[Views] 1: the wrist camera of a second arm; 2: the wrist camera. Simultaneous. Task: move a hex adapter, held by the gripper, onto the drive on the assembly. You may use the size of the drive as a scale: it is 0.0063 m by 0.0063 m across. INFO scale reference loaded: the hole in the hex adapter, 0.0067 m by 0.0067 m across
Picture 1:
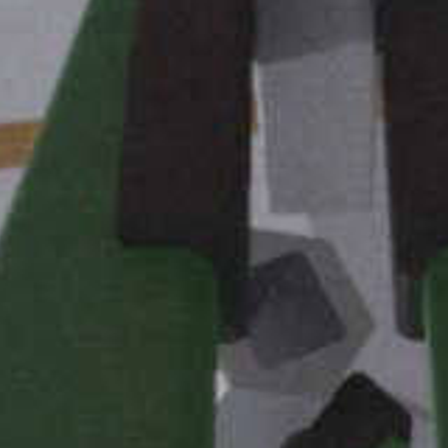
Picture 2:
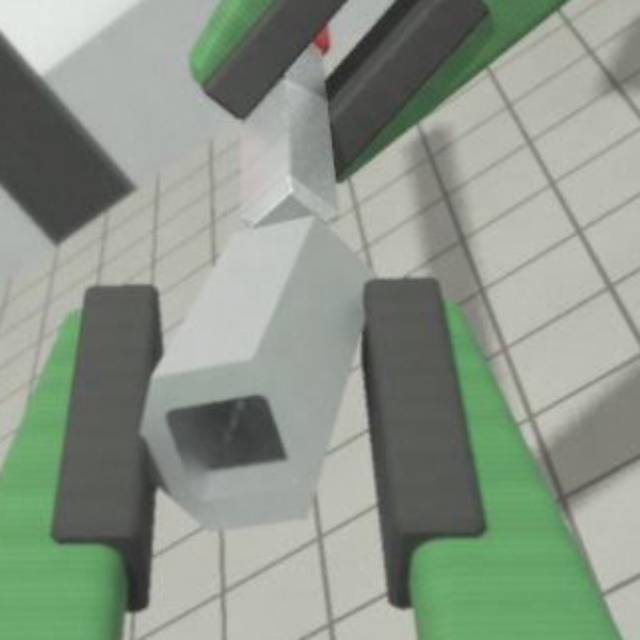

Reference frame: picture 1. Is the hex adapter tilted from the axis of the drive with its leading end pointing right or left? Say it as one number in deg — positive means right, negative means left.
18
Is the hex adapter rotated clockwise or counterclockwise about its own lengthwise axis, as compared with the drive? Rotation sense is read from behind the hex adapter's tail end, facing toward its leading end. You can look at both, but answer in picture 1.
clockwise
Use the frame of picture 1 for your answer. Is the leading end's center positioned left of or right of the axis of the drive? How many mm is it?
left, 2.6 mm
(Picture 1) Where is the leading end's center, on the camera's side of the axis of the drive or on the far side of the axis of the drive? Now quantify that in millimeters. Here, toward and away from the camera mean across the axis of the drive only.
camera's side, 2.5 mm
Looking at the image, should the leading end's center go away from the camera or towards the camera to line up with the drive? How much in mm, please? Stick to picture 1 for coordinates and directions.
away, 2.5 mm
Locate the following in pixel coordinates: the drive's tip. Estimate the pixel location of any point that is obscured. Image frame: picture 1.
(318, 172)
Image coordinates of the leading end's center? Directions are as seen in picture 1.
(282, 308)
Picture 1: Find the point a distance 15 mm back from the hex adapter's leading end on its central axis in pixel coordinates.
(222, 396)
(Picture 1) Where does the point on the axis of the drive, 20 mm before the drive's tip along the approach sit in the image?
(321, 309)
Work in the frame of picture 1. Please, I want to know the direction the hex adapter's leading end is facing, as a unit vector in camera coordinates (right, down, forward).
[0.28, -0.58, -0.77]
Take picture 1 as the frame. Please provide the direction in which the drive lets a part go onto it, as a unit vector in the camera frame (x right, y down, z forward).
[-0.04, -0.58, -0.81]
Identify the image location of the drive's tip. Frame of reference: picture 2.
(290, 223)
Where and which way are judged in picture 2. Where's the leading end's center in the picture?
(296, 290)
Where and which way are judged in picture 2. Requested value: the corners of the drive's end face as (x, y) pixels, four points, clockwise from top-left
(248, 224), (289, 187), (333, 221), (291, 257)
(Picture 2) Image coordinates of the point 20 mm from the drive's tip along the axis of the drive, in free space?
(299, 378)
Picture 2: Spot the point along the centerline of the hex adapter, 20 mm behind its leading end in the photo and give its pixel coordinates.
(241, 420)
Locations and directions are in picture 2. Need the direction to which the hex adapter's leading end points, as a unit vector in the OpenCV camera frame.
[0.24, -0.43, 0.87]
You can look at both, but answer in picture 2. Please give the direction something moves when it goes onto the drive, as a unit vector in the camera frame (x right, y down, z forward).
[0.02, -0.64, 0.77]
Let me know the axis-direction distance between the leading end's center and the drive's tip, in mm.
13.8 mm
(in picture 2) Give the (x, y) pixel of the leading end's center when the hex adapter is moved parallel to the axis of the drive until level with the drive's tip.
(290, 188)
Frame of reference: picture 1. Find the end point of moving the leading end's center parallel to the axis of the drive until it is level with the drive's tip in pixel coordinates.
(276, 212)
